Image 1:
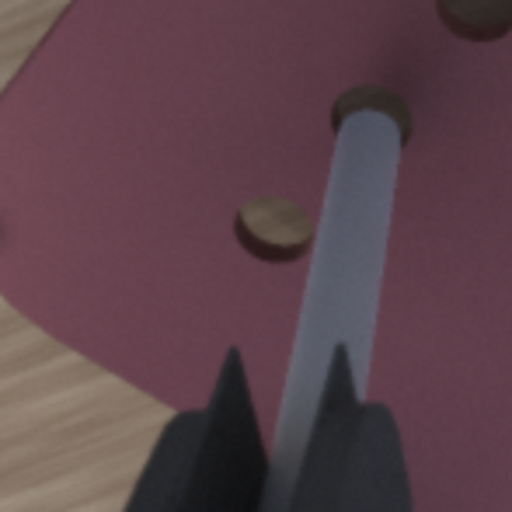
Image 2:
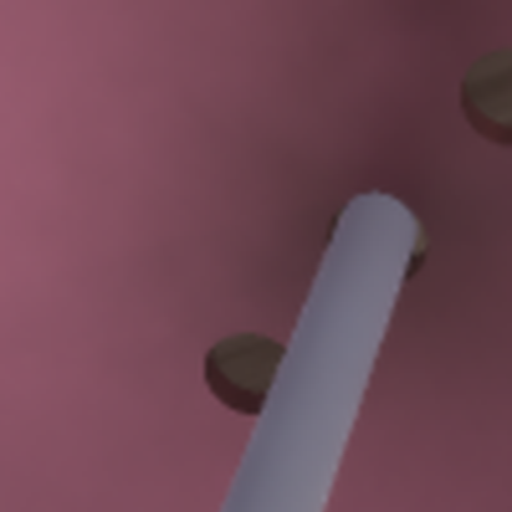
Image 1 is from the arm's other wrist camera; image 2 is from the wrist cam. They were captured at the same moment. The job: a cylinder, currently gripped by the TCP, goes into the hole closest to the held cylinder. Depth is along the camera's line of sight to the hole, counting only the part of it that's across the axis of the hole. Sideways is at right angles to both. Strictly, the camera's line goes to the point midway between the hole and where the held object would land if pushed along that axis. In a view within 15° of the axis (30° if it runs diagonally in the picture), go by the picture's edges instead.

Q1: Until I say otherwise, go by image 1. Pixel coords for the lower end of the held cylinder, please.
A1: (369, 137)
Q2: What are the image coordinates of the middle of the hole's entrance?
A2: (371, 121)
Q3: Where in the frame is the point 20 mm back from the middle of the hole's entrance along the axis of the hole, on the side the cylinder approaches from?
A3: (339, 232)
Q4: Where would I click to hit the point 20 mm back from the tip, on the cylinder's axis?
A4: (351, 244)
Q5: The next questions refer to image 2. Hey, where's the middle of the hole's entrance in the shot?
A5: (377, 242)
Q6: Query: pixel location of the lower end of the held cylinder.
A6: (379, 227)
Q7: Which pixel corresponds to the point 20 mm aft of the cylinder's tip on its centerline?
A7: (325, 370)
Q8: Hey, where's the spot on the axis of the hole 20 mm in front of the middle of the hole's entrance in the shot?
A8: (340, 381)
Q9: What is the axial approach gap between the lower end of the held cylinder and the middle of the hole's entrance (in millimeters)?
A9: 0
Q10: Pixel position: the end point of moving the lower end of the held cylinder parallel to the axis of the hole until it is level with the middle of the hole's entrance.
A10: (379, 225)
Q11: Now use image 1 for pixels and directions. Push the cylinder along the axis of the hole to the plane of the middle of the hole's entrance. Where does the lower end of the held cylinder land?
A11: (370, 136)
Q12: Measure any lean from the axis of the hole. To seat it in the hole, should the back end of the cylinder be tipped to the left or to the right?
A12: left
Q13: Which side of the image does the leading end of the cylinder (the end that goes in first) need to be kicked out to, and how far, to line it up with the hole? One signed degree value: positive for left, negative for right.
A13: -3°
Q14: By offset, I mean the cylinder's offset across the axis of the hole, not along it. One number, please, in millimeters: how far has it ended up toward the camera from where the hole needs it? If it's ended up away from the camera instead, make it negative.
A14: -2 mm
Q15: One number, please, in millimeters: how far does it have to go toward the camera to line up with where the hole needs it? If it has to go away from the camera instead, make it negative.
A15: +2 mm
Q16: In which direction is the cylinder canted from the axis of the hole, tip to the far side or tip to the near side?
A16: far side
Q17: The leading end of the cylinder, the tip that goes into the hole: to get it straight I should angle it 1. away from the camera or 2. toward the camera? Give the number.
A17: 2
